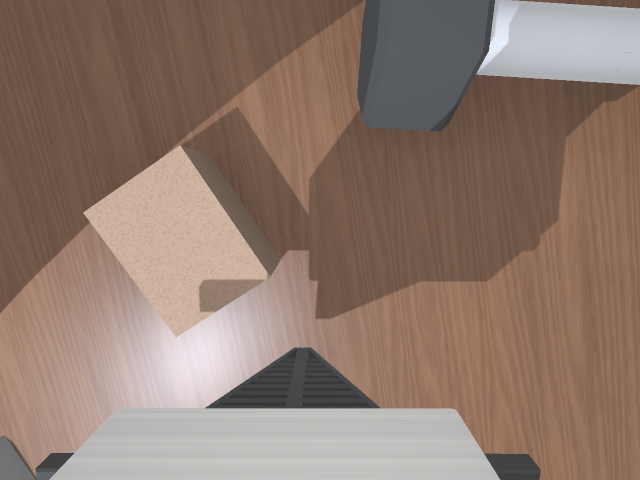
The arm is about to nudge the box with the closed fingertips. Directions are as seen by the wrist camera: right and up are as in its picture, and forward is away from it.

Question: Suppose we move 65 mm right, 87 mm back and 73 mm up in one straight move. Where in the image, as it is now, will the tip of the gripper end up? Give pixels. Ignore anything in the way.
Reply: (616, 131)

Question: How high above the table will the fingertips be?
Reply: 97 mm

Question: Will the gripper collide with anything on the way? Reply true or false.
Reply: false

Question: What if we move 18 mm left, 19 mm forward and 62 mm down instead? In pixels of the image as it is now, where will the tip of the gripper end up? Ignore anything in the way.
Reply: (269, 459)

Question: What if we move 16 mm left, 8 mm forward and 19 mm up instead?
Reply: (270, 306)
